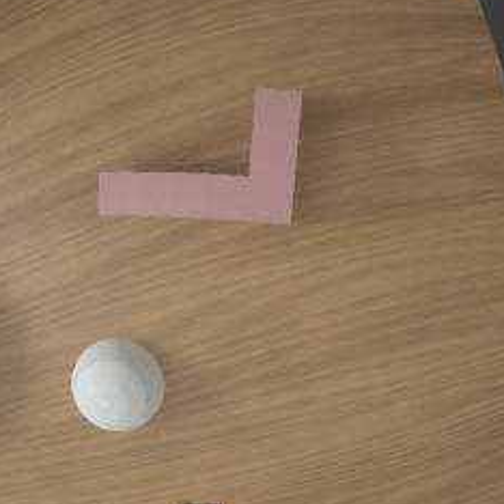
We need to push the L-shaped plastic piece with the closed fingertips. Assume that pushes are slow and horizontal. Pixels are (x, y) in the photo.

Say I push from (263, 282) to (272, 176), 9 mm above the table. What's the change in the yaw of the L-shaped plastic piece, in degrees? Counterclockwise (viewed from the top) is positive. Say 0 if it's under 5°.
28
